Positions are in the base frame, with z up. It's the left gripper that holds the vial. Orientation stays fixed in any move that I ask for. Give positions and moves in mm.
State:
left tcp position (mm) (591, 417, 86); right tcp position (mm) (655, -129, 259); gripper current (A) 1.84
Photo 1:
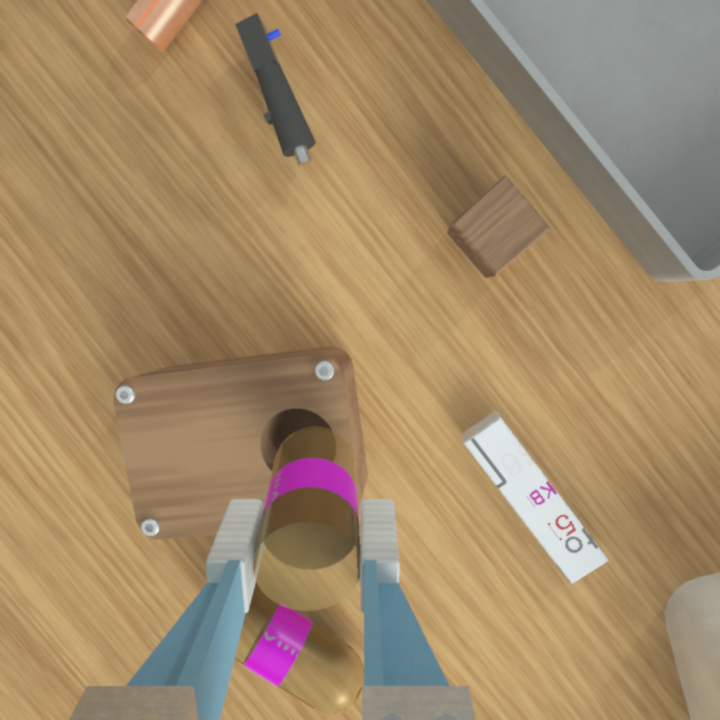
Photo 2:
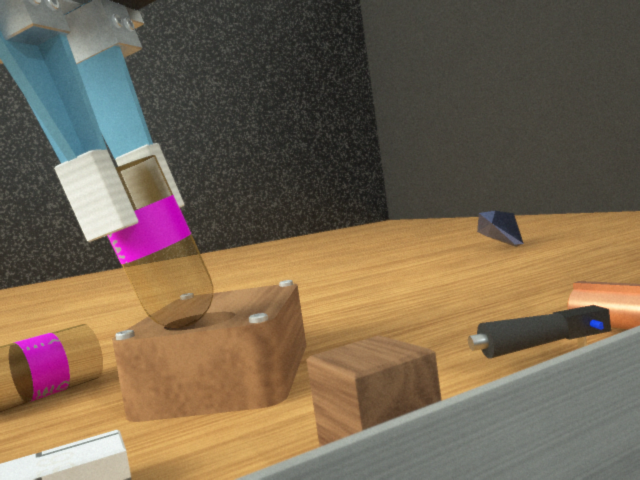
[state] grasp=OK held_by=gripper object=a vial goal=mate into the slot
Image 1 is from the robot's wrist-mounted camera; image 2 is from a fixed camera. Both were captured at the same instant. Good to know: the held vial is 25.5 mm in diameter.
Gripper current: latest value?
1.84 A
